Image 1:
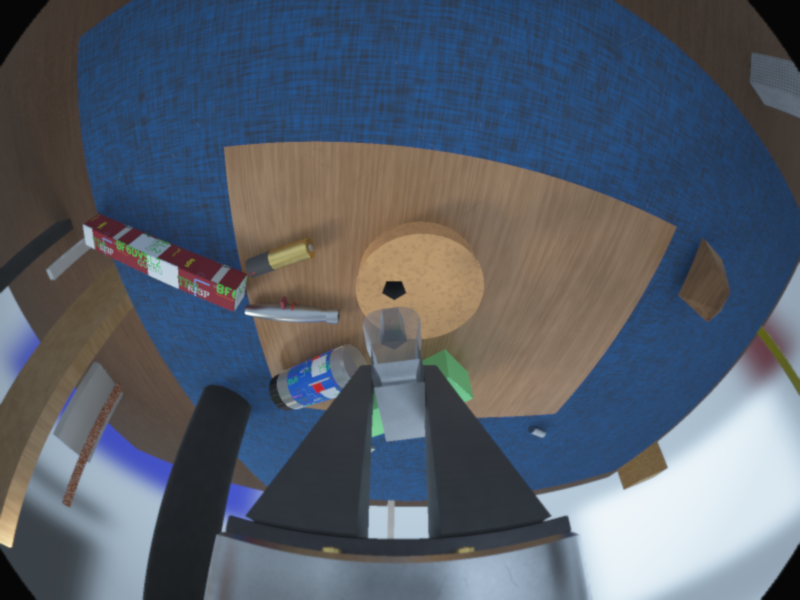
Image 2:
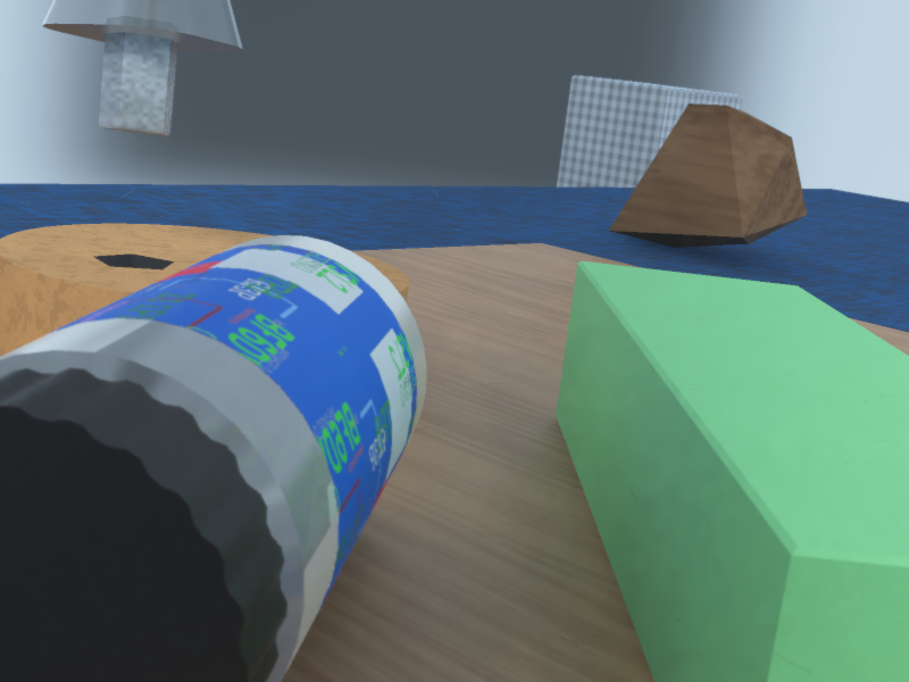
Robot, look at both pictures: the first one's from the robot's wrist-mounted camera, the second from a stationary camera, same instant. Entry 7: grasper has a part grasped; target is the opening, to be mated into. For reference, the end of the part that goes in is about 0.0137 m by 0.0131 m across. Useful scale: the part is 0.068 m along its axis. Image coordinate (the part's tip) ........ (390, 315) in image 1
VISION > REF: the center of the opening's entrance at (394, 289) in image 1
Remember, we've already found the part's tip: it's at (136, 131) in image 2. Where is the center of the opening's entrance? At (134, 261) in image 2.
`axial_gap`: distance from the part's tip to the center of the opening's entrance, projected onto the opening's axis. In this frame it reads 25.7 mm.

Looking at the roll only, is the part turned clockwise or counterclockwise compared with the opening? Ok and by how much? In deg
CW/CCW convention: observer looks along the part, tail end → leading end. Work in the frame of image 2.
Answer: 4 deg counterclockwise
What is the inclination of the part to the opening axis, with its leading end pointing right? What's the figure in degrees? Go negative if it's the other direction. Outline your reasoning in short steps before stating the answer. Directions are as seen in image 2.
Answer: Leading end at (136, 131)
20 mm back along its center line: (144, 27)
If it were straight, that would be at (142, 26)
The difference has a component of 1.8 px right
At about 5.42 px/mm, that's 1.8 / 5.42 = 0.3 mm
Its tail end leans asin(0.3 / 20) = 1° that way, so its leading end points left
Answer: -1
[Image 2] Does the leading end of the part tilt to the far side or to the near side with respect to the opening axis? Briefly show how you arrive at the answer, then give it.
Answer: If it were straight, the part would be seen about 85° from end-on
It's seen about 92° from end-on
Its tail end leans 92 - 85 = 7° to the far side, so its leading end points to the near side
Answer: Near side
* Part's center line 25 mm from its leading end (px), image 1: (394, 344)
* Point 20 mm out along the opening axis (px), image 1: (393, 309)
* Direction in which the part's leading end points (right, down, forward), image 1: [-0.09, -0.56, 0.83]
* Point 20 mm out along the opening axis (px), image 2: (141, 161)
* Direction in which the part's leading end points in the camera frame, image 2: [-0.11, 0.99, 0.10]
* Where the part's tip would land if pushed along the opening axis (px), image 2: (127, 262)
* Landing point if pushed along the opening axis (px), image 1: (391, 289)
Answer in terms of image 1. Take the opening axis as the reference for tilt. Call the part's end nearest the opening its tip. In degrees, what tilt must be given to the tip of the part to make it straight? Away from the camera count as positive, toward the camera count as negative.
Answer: -5°
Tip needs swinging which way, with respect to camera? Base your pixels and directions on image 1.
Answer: Toward the camera.
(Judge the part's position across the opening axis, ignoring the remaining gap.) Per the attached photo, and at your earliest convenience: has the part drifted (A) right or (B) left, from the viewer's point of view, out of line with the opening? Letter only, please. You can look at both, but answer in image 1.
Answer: B
